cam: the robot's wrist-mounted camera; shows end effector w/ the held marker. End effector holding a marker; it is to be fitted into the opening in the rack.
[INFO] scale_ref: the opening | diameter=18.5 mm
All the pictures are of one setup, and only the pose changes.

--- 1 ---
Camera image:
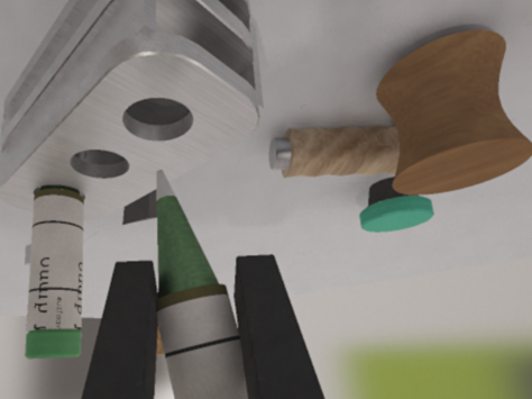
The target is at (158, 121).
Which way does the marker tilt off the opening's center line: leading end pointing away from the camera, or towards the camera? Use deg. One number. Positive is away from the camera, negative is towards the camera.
1.9

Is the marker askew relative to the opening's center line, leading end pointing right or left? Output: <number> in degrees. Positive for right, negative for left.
-11.1

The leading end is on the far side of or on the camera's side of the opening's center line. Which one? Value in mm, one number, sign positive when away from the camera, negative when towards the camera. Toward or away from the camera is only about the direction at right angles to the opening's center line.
2

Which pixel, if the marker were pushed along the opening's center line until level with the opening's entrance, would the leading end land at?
(158, 126)

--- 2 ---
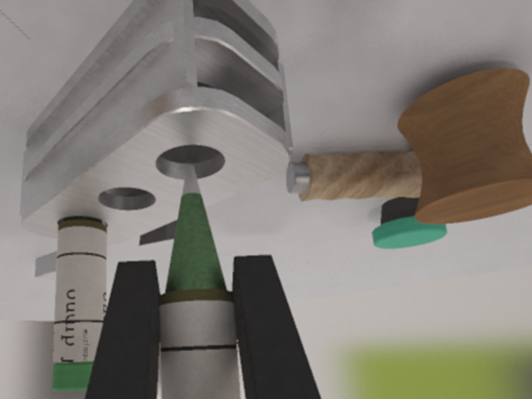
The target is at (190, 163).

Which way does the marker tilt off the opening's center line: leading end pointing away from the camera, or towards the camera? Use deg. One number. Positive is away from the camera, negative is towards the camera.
0.0

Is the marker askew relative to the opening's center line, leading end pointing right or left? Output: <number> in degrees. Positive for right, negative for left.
0.0

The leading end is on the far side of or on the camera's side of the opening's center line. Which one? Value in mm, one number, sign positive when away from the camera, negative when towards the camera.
-2

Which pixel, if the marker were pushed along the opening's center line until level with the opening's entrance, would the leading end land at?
(189, 160)

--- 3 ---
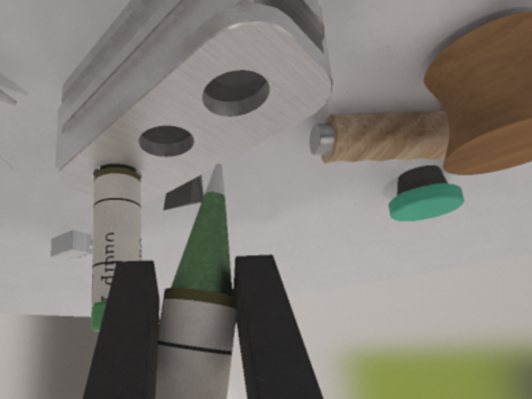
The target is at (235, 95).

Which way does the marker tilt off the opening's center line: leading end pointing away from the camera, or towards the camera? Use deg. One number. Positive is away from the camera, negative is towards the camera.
-1.2

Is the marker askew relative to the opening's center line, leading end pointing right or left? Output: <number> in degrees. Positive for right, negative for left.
10.7

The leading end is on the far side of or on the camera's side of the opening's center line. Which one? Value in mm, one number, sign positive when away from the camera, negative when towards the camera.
-3

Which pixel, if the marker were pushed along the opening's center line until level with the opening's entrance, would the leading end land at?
(213, 91)

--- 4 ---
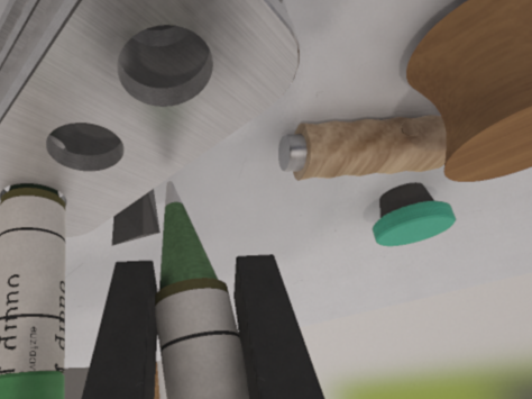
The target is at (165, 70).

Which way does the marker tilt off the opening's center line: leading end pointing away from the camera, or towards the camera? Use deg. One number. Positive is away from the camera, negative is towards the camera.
6.5

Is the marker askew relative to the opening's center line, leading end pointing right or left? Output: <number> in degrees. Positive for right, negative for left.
-3.8

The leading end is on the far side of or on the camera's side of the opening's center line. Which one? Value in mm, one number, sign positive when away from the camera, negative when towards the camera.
34

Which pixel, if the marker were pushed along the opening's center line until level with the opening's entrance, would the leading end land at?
(168, 172)

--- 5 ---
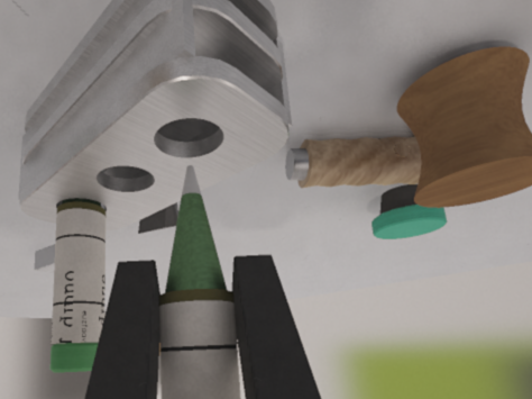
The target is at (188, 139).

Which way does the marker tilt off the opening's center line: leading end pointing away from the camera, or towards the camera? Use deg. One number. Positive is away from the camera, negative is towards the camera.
0.0

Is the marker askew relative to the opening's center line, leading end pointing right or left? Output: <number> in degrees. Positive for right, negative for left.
0.0

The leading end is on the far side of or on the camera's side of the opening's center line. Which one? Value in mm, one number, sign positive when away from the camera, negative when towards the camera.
0

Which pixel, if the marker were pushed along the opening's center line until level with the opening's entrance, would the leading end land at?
(188, 139)

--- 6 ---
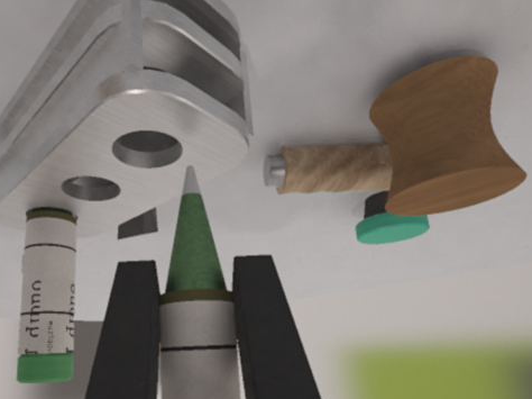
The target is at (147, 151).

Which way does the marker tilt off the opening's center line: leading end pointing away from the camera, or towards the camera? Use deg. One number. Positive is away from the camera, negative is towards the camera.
0.0

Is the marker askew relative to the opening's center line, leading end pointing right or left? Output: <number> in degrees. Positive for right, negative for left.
0.0

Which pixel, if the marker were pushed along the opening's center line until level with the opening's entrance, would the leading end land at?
(189, 149)
